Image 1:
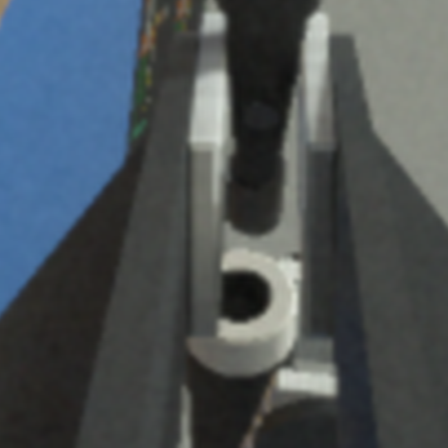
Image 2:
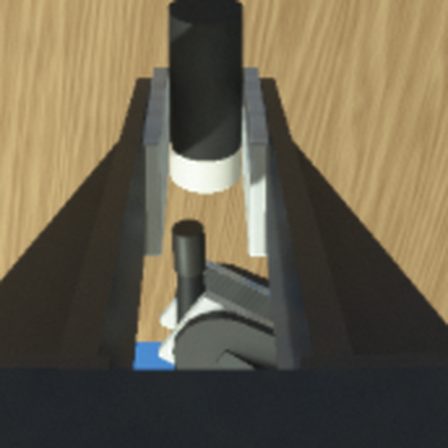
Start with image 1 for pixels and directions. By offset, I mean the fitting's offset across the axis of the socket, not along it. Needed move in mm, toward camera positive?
2.9 mm
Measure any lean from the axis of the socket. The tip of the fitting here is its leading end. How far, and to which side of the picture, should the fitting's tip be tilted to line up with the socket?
2° to the right
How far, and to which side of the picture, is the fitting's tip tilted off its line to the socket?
2° to the left
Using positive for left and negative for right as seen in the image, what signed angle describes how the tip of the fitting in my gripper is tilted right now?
2°
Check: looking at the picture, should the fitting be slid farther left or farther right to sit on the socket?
Farther left
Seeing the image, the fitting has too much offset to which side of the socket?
The right
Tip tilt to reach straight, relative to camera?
2° toward the camera.
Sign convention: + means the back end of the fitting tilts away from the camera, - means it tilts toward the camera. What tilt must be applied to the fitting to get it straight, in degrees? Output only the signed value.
+2
